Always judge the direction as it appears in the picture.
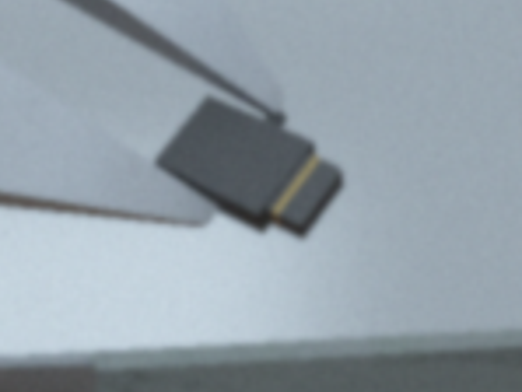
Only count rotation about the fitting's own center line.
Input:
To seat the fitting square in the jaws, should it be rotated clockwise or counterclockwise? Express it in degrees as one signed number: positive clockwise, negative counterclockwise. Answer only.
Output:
-14
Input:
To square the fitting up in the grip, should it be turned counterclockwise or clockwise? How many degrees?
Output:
Counterclockwise, 14 degrees
